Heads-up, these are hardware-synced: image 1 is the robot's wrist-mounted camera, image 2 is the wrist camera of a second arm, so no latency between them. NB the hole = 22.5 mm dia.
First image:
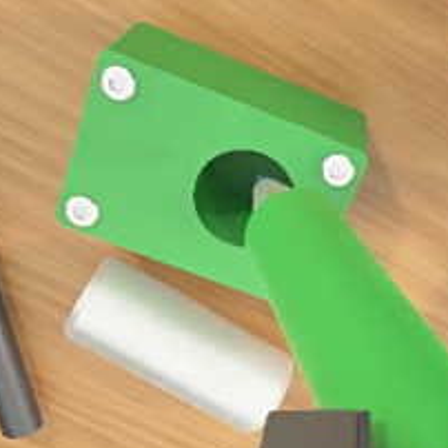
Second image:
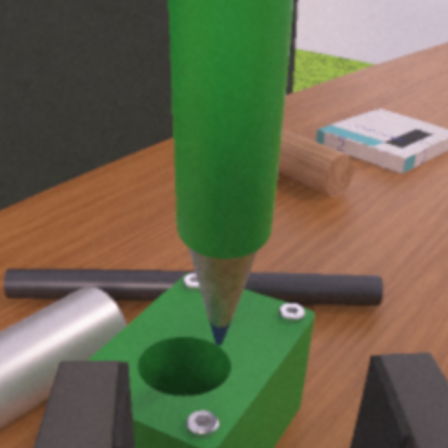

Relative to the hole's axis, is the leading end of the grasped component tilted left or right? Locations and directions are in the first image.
Left
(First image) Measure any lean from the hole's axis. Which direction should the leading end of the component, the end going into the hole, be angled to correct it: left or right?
right
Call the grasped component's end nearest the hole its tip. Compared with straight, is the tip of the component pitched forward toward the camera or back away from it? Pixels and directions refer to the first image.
The tip is pitched back away from the camera.
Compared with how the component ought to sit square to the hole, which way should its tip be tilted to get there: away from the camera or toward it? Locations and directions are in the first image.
Toward it
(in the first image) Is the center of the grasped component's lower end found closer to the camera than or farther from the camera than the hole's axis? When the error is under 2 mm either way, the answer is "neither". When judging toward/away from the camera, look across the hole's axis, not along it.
Closer
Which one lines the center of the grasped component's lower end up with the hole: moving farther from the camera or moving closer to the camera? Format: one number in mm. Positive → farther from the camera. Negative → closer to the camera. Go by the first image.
9.4
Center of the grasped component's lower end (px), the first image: (259, 178)
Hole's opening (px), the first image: (244, 199)
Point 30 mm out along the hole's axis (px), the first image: (228, 253)
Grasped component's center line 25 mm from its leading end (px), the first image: (283, 218)
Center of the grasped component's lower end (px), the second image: (218, 342)
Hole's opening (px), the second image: (184, 364)
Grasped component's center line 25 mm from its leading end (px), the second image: (222, 263)
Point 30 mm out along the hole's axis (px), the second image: (184, 255)
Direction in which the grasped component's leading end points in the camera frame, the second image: [0.03, 0.64, 0.77]
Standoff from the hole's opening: 11.2 mm
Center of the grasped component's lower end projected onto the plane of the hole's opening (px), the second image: (217, 380)
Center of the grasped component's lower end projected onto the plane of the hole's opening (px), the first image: (264, 162)
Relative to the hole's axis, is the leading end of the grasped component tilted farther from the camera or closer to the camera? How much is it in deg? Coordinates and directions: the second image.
15° farther
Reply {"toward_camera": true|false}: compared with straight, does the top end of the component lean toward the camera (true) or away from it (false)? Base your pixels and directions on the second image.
{"toward_camera": true}
